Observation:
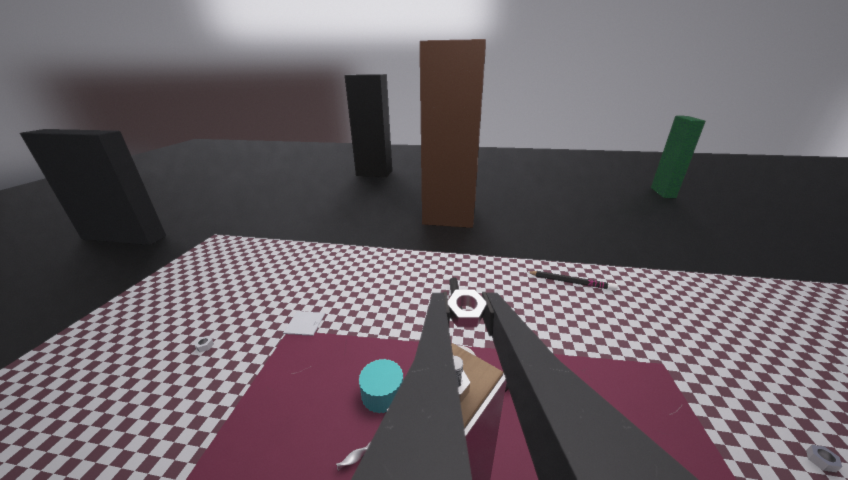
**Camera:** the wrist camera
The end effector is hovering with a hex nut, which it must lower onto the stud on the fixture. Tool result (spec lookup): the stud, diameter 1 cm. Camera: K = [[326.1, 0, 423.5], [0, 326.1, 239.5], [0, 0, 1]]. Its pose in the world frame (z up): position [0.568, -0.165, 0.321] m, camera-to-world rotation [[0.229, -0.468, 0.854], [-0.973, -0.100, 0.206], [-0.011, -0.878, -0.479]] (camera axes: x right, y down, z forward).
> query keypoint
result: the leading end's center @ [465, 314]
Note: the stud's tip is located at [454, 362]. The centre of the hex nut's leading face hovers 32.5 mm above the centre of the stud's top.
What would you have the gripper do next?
Tilt the hex nut's rear end 10° away from the camera, pivoting on its leading end. Shift the hex nut 4.3 mm left and 1.7 mm toward the camera. Then push it straight on.

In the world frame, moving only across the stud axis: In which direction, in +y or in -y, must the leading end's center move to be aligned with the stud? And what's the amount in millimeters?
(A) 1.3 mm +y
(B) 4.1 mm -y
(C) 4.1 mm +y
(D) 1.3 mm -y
C

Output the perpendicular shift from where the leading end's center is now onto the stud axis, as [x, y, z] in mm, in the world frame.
[-2.1, 4.1, 0.0]

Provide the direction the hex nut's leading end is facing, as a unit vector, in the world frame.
[0.16, 0.05, -0.99]

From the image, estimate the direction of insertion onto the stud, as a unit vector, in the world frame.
[0.00, 0.00, -1.00]

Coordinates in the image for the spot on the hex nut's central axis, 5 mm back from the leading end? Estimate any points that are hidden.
[466, 307]

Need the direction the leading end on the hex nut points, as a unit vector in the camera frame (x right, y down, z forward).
[0.00, 0.78, 0.62]

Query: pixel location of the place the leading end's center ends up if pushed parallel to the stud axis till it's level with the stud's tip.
[462, 360]

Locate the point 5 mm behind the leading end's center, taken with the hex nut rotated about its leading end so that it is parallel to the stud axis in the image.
[465, 306]
